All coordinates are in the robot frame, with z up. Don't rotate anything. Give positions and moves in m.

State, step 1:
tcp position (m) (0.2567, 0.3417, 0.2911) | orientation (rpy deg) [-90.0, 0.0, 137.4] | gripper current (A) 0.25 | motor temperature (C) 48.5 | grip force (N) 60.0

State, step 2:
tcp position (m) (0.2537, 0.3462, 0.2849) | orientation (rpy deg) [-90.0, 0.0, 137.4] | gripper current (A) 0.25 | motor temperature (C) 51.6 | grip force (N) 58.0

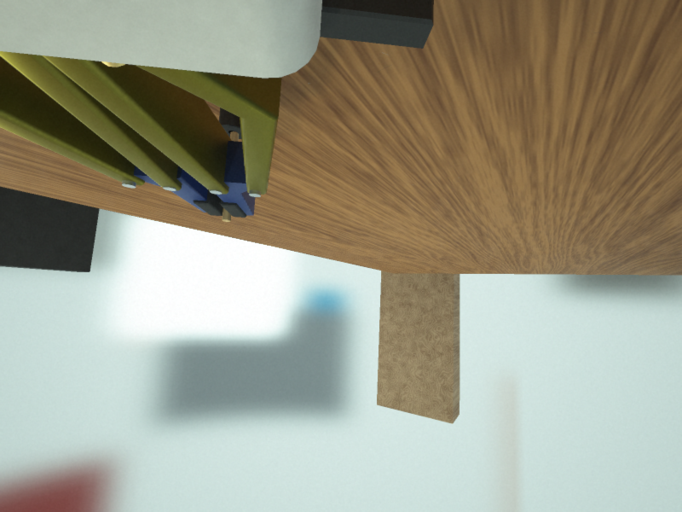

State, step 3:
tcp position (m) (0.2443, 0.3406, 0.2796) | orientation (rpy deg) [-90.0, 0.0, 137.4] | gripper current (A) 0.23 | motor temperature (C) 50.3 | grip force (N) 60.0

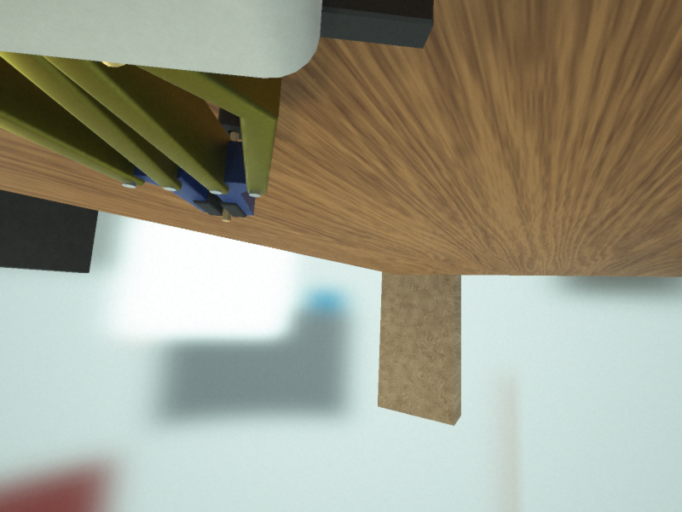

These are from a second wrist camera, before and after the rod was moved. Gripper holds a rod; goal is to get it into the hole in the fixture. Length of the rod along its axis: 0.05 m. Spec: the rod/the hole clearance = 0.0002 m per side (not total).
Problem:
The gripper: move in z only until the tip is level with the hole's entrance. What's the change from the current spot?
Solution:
(0.0000, 0.0000, -0.0002)
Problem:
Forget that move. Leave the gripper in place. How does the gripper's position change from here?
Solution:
(0.0000, 0.0000, 0.0000)
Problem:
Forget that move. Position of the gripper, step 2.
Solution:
(0.2537, 0.3462, 0.2849)
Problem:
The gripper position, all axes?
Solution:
(0.2443, 0.3406, 0.2796)
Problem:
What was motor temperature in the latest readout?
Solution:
50.3 C
